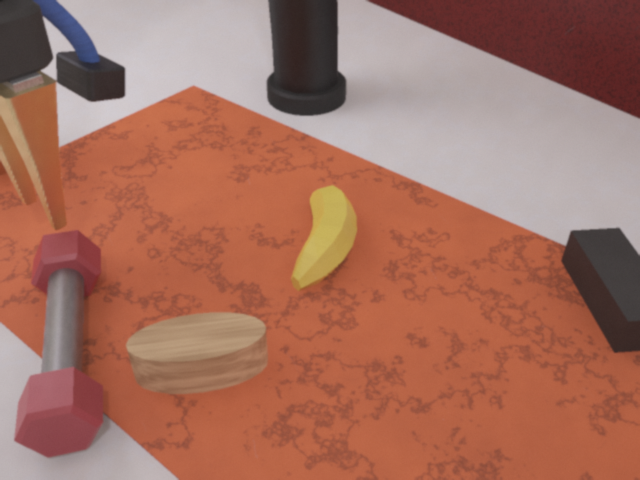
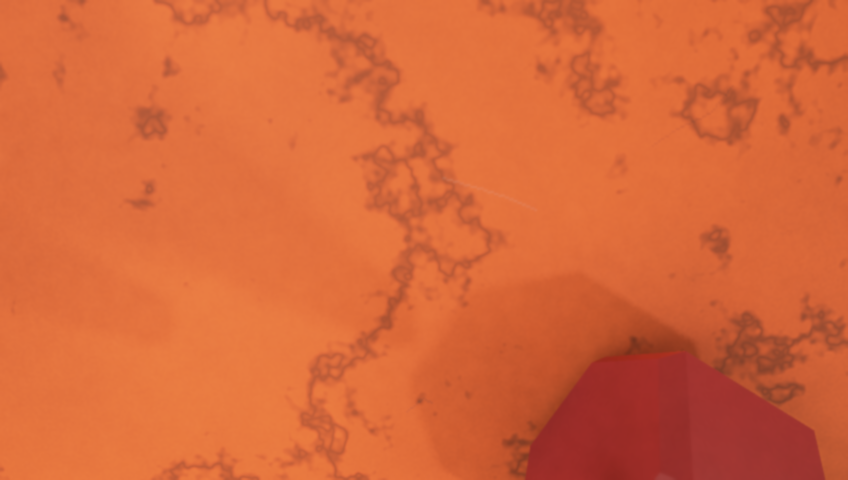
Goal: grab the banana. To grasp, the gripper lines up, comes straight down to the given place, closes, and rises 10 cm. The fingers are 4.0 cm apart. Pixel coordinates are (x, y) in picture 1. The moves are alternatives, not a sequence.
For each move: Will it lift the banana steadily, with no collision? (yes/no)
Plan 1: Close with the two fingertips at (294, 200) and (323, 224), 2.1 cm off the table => no
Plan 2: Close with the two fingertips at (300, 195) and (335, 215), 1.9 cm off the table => no
